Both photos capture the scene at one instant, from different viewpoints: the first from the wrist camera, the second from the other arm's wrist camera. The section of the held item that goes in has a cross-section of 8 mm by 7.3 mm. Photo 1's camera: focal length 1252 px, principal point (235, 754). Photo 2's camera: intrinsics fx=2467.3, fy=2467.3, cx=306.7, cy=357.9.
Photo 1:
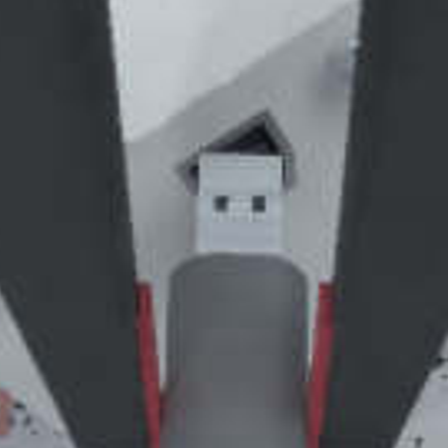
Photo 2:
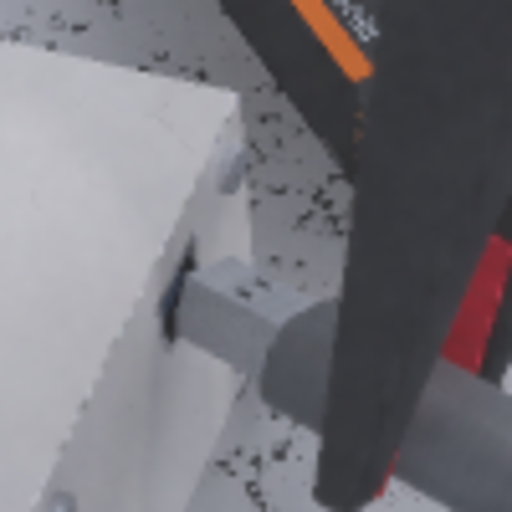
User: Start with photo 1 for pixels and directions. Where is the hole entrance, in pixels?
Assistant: (243, 172)
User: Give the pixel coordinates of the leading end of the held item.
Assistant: (241, 179)
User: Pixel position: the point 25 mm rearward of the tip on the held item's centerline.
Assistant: (235, 406)
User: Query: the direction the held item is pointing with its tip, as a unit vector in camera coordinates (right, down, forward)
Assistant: [0.02, -0.97, 0.25]
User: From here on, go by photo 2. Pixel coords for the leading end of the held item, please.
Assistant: (198, 295)
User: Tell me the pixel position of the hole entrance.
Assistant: (179, 298)
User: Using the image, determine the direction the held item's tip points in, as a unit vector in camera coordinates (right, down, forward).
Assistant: [-0.82, -0.45, 0.36]
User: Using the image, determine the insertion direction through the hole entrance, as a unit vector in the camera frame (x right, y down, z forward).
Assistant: [-0.94, -0.23, 0.23]
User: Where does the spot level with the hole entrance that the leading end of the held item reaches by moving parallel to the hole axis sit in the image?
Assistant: (177, 290)
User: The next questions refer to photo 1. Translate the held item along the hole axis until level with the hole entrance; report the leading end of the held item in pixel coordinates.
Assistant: (236, 163)
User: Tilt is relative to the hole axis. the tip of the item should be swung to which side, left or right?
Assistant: left
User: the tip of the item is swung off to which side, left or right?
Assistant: right
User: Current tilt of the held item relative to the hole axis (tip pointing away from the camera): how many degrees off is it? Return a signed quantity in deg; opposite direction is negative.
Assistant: -6.2
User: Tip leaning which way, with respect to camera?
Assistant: Toward the camera.
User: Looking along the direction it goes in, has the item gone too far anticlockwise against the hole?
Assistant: No
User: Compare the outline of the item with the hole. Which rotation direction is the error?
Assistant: Clockwise
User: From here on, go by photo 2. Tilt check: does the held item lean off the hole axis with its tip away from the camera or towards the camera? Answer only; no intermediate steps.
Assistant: Away
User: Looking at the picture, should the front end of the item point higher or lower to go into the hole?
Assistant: lower
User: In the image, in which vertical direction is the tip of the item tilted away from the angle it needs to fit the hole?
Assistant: Up
